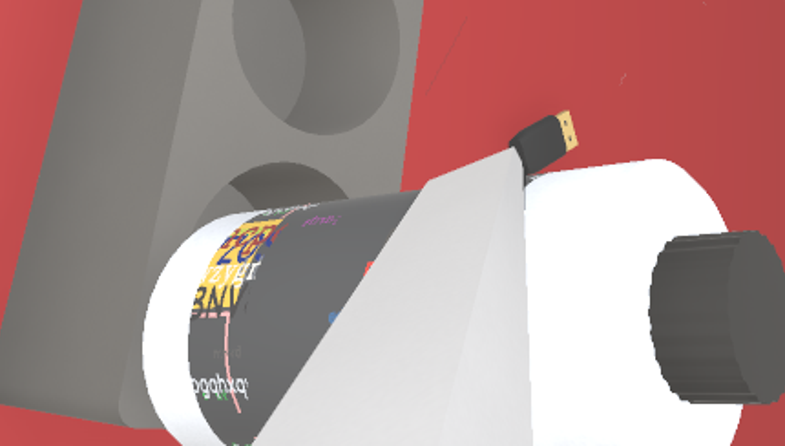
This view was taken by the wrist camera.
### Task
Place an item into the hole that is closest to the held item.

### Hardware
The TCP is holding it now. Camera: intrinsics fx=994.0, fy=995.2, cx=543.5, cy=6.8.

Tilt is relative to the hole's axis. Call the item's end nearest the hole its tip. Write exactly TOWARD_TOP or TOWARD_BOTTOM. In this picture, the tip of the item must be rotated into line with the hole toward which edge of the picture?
TOWARD_TOP

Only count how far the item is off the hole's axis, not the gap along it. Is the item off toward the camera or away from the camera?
toward the camera

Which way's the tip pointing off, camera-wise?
Toward the camera.

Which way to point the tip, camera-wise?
Away from the camera.

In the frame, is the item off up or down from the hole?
down
